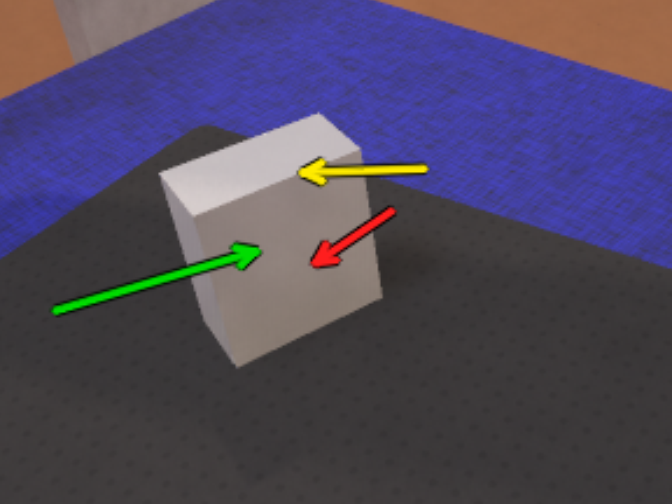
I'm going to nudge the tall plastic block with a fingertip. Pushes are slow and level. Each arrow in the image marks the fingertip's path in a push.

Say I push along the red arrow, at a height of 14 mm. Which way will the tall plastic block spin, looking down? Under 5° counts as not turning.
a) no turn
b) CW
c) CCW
a
